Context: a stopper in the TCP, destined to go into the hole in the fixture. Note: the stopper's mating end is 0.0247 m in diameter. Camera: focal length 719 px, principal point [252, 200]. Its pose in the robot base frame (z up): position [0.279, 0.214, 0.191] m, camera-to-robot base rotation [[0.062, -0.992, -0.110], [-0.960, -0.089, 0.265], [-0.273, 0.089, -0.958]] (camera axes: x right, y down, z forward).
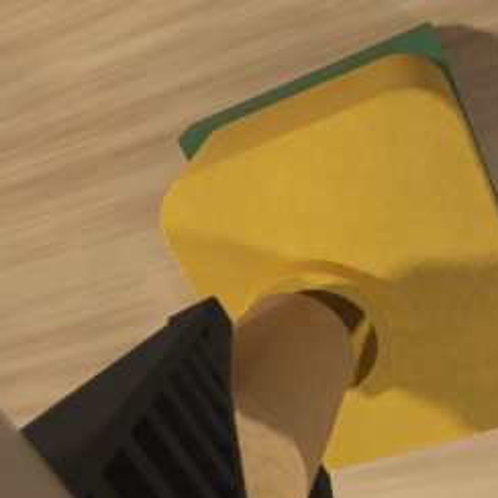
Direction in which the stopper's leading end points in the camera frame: [0.37, -0.31, 0.88]
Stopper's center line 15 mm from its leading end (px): [267, 391]
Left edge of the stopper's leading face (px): [240, 330]
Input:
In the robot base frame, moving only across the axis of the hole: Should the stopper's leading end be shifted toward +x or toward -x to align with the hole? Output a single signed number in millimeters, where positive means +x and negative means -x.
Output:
-5.5
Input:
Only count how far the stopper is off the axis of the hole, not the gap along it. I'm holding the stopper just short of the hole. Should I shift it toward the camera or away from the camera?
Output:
I should shift it away from the camera.
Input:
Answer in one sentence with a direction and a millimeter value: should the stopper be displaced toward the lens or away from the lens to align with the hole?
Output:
It should be displaced 5.4 mm away from the lens.
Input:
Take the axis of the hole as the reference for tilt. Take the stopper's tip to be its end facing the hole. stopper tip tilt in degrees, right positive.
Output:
12.8
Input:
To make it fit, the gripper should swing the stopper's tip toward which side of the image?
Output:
Left
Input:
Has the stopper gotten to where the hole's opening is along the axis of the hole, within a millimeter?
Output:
No
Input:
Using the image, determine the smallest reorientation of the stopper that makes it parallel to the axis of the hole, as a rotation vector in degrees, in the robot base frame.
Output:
[12, -2, 3]
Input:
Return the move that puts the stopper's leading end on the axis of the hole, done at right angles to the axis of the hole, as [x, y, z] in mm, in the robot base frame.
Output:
[-5.5, -2.9, -1.9]
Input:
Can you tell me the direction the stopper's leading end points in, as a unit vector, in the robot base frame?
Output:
[0.24, -0.09, -0.97]
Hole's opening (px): [315, 344]
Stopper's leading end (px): [295, 347]
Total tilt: 12.9°
